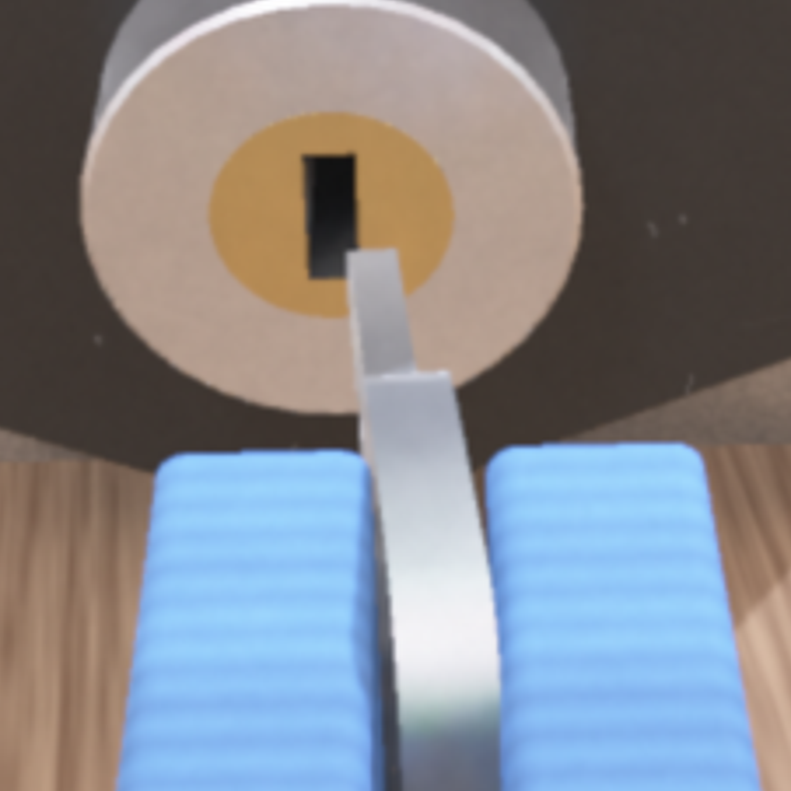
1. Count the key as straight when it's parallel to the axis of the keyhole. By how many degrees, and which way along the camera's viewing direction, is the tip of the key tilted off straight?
9° away from the camera
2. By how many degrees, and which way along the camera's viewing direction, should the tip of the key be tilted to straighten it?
9° toward the camera
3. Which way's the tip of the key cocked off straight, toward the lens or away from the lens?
Away
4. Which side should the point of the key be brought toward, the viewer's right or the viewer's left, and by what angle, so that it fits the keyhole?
The viewer's right, 4°
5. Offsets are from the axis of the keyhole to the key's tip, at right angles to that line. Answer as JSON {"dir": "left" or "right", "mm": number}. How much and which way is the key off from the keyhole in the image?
{"dir": "right", "mm": 2.2}
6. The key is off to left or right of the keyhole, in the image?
Right
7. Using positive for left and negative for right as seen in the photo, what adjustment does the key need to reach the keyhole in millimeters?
+2.2 mm
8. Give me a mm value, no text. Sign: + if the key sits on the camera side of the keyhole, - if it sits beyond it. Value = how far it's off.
2.4
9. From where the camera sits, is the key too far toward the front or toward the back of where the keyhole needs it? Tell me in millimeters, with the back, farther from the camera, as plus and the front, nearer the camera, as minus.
-2.4 mm
